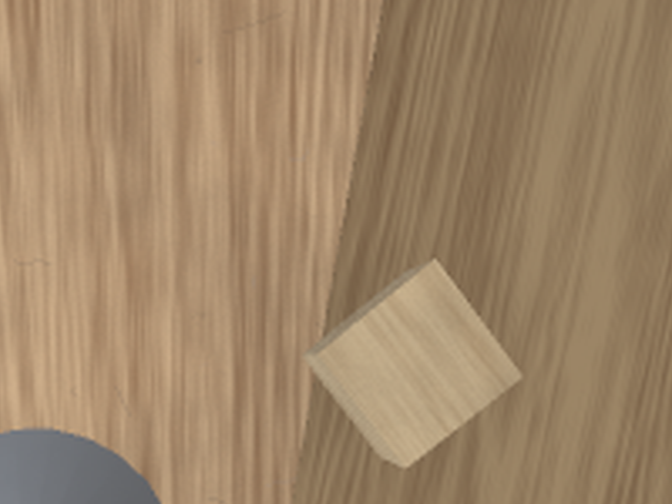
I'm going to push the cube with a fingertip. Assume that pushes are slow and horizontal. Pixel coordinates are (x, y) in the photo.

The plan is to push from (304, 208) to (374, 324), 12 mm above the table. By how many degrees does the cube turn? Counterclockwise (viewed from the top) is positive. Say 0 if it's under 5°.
0
